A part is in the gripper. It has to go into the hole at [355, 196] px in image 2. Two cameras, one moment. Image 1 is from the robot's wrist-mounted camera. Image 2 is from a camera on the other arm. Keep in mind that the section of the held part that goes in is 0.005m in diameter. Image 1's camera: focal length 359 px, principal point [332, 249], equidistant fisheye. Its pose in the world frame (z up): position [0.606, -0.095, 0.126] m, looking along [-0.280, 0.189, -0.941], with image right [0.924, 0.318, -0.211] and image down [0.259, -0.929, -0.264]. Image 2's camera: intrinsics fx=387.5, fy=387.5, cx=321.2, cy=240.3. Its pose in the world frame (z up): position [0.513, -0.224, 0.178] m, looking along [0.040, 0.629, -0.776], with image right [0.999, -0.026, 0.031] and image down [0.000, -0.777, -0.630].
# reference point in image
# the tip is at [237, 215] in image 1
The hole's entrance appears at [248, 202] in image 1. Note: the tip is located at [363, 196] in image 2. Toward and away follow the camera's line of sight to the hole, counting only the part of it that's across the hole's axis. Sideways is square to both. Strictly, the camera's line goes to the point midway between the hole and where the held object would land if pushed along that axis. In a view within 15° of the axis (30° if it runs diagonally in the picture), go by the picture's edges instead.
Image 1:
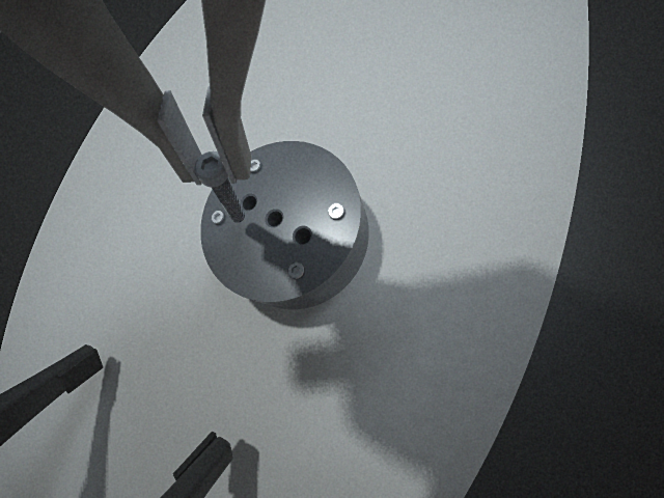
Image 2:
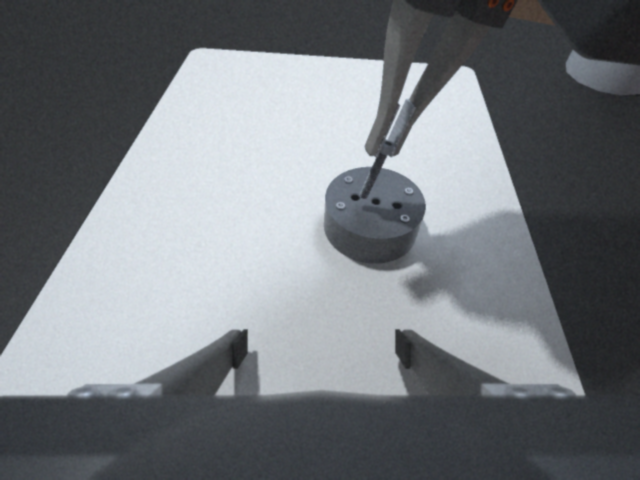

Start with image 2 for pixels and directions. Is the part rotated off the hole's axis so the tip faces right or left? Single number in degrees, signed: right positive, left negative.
-13

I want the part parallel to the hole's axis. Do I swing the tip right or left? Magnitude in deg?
13° right

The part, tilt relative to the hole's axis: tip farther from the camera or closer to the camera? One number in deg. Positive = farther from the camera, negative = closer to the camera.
-7

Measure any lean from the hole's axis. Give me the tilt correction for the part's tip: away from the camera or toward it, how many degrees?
Away from the camera, 7°

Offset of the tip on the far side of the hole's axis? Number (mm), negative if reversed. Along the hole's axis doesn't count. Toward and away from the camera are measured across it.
-6.6

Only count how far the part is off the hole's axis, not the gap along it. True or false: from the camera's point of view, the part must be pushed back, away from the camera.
True
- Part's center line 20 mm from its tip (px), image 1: [223, 189]
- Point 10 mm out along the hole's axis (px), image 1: [236, 190]
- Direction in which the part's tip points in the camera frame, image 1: [-0.05, 0.26, 0.96]
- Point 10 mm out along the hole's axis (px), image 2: [357, 183]
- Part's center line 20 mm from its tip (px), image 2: [376, 167]
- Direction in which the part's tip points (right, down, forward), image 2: [-0.28, 0.67, 0.69]
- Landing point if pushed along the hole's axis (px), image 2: [361, 206]
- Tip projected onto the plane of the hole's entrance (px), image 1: [247, 223]

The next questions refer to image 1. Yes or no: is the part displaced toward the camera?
Yes

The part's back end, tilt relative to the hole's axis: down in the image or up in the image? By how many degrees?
9° up
